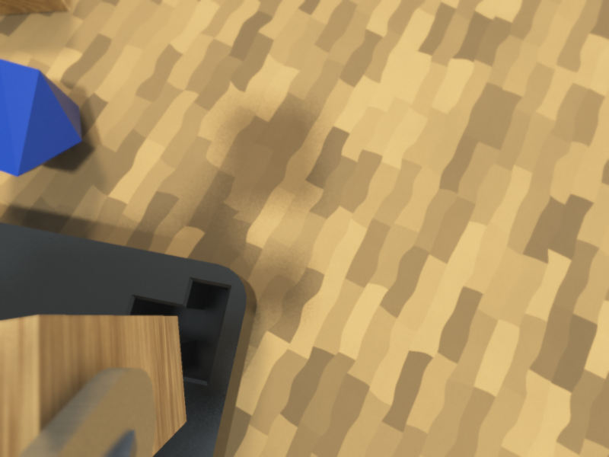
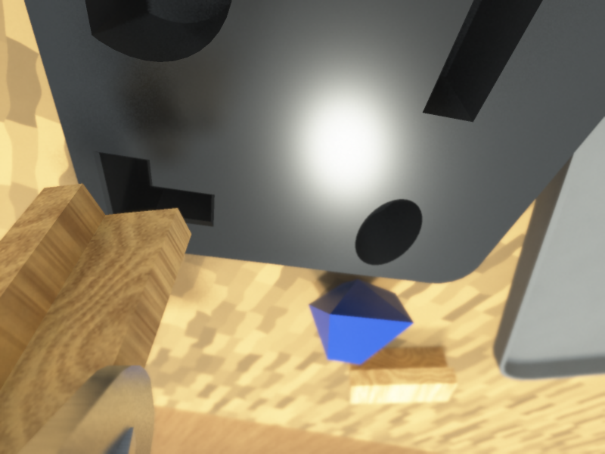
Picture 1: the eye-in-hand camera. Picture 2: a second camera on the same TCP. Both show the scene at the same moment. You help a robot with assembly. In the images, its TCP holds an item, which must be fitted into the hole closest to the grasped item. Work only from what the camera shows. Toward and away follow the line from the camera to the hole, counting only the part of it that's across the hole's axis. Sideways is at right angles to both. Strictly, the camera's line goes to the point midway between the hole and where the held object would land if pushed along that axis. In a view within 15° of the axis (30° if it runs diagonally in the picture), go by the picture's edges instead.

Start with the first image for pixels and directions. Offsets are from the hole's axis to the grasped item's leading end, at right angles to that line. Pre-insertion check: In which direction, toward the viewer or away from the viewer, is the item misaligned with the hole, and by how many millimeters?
Away from the viewer, 4.7 mm
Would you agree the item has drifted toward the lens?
No
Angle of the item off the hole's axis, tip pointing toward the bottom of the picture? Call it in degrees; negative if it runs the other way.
-1
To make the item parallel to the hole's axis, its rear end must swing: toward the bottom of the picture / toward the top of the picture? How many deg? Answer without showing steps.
Up, 1 degree
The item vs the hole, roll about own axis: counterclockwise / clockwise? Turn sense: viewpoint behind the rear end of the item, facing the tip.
Counterclockwise
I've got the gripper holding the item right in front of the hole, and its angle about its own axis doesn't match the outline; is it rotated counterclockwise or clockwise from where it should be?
It's rotated 20° counterclockwise from where it should be.
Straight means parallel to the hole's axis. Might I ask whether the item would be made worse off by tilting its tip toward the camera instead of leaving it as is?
No
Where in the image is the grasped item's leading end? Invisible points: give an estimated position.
(130, 376)
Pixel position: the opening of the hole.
(172, 324)
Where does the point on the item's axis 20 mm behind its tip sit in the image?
(90, 390)
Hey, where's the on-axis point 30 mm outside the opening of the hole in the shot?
(130, 325)
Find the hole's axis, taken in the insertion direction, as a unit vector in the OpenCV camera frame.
[0.00, 0.23, 0.97]
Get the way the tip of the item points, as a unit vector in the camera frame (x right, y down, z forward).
[-0.04, 0.23, 0.97]
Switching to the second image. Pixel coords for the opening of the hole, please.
(159, 203)
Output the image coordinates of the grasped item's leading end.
(131, 226)
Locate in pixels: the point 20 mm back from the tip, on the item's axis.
(93, 300)
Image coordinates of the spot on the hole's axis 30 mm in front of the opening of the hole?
(126, 288)
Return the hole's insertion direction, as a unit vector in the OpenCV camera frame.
[0.00, -0.71, 0.70]
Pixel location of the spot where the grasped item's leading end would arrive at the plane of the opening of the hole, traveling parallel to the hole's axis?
(156, 169)
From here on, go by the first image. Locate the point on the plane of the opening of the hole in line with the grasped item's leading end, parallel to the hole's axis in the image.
(161, 366)
